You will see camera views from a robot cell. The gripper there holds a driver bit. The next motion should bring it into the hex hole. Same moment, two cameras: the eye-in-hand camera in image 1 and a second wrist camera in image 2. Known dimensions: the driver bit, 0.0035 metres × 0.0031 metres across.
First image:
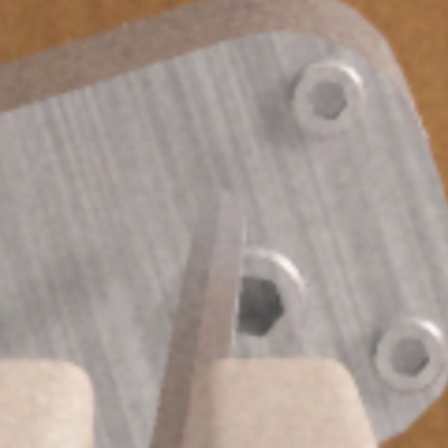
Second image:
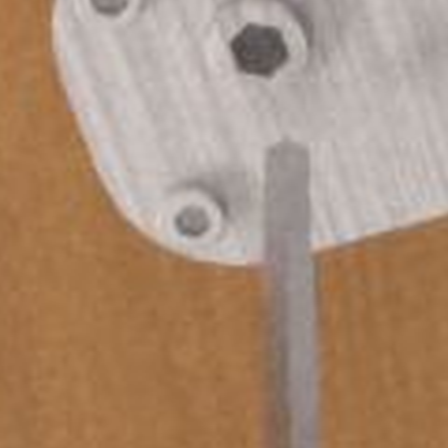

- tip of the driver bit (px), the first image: [222, 215]
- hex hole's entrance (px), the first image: [252, 306]
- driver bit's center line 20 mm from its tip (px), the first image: [210, 299]
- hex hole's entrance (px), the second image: [259, 50]
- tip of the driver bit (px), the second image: [286, 159]
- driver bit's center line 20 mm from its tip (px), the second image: [288, 306]
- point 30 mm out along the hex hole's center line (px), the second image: [238, 248]
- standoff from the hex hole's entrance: 3 mm
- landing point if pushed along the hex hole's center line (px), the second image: [288, 140]
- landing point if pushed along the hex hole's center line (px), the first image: [222, 202]
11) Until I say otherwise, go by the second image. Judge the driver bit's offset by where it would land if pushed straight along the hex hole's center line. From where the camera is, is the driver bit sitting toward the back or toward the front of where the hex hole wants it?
back
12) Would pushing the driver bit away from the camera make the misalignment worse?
Yes
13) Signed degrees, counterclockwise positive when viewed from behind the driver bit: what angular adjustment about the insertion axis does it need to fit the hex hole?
+18
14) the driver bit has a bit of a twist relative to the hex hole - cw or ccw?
cw
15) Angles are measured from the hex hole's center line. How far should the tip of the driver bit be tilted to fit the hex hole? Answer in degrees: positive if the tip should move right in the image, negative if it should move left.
+2°
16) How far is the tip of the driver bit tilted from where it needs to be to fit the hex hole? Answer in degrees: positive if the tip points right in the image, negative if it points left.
-2°
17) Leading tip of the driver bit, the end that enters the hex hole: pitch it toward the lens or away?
Away
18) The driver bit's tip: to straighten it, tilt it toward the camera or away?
Away, by 2°.
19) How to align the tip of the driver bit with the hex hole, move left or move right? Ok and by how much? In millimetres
3 mm left
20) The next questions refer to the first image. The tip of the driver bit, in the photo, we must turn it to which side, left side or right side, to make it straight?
left
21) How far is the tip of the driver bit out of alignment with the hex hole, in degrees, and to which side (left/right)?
2 degrees, right
